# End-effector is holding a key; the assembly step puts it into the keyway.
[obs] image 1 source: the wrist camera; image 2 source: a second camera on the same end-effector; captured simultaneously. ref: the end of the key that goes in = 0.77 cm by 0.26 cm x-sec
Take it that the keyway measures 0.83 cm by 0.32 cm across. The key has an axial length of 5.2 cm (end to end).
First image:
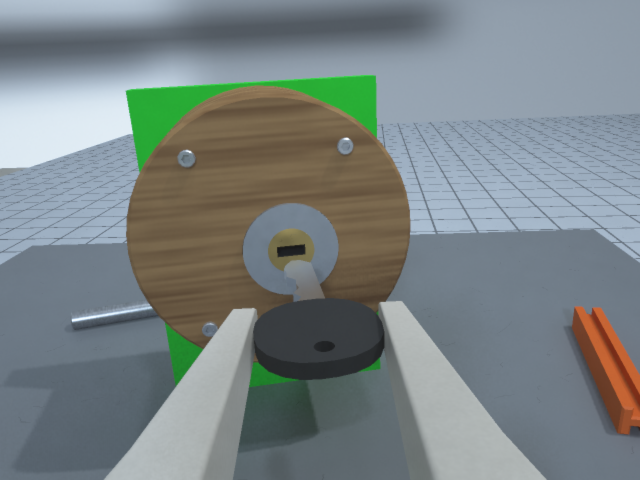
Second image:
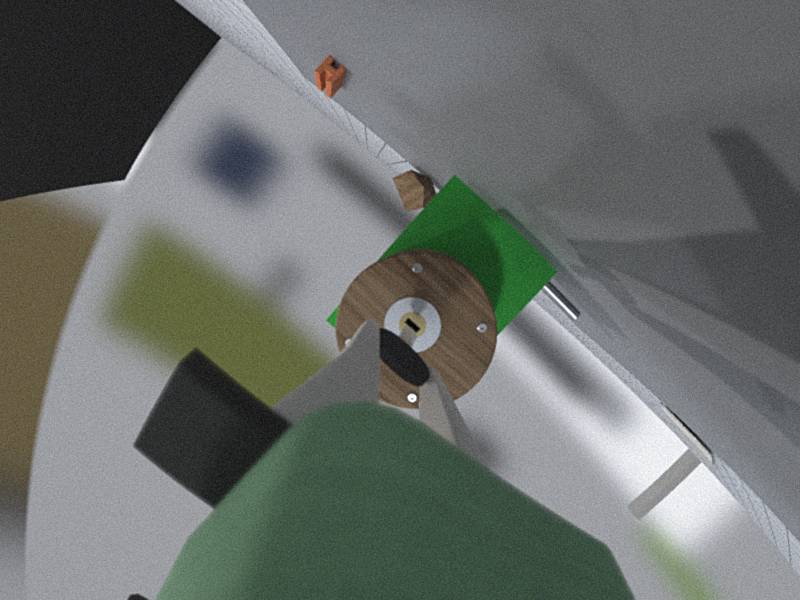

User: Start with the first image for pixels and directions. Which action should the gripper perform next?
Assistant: It's lined up and straight, so guide it straight in.
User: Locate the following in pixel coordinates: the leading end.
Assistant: (295, 264)
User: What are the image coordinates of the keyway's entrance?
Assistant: (291, 250)
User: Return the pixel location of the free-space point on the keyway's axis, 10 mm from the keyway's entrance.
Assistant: (295, 262)
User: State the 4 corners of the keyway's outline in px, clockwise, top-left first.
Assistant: (276, 247), (305, 244), (305, 254), (277, 257)
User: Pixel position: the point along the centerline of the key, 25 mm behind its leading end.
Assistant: (308, 304)
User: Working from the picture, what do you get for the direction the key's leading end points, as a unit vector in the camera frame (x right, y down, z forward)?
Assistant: [-0.16, -0.33, 0.93]
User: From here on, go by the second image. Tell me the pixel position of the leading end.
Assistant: (410, 331)
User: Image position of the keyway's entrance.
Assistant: (412, 325)
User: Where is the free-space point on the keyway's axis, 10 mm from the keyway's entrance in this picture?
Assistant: (410, 330)
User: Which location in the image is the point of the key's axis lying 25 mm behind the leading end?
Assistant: (404, 345)
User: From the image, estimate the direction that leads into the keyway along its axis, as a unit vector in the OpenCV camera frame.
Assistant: [0.11, -0.17, 0.98]
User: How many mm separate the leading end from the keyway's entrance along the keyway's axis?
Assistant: 11 mm
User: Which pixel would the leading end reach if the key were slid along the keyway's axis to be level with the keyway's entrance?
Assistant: (412, 325)
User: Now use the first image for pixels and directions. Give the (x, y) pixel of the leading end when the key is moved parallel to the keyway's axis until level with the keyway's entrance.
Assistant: (291, 250)
